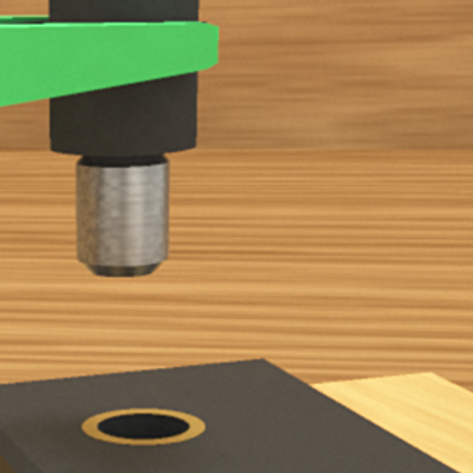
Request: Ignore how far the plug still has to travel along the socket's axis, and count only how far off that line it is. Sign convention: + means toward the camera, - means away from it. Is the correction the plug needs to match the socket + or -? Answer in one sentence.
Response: The correction is -.
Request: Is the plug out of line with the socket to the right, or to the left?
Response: left
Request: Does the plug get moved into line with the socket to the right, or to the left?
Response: right
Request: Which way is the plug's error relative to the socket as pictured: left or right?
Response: Left
